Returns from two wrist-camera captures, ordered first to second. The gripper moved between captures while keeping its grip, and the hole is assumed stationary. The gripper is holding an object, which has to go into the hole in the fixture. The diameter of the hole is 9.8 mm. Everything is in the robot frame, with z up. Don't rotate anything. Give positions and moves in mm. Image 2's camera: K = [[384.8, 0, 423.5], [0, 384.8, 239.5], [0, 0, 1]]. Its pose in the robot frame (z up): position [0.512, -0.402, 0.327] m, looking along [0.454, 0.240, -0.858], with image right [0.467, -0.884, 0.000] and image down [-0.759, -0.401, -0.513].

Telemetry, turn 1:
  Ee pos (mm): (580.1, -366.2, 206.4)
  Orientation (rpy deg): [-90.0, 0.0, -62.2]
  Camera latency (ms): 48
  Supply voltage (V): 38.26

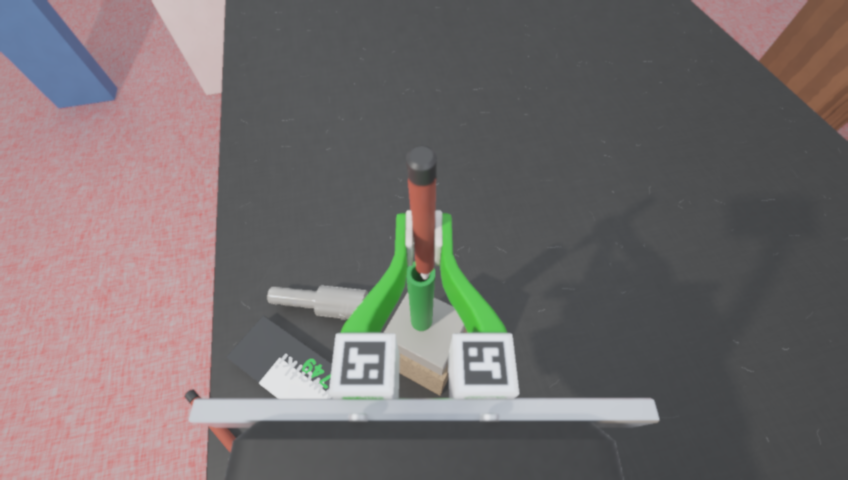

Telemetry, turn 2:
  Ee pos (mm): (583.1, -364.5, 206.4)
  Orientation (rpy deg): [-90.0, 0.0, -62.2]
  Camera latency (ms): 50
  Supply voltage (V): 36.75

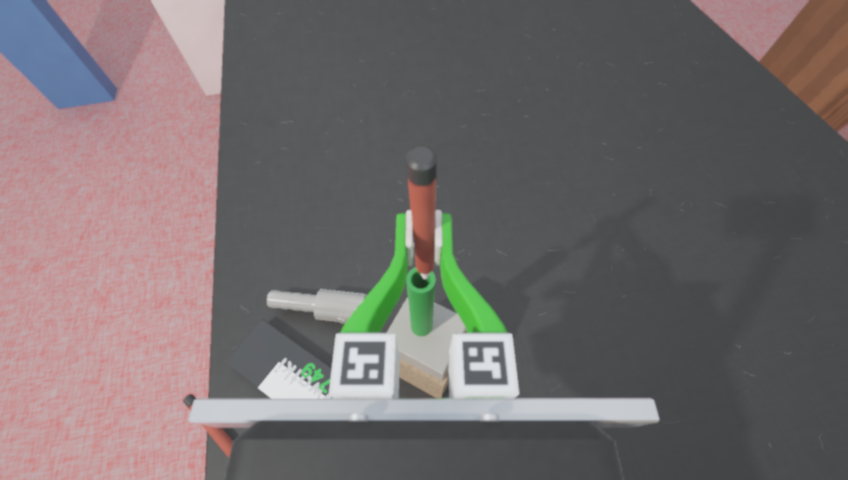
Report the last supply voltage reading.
36.75 V

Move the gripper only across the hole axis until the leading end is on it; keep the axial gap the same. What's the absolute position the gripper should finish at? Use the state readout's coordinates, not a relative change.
(584.6, -361.1, 206.4)

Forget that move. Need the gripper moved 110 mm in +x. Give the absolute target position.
(693.1, -364.5, 206.4)

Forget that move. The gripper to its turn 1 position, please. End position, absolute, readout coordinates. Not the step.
(580.1, -366.2, 206.4)
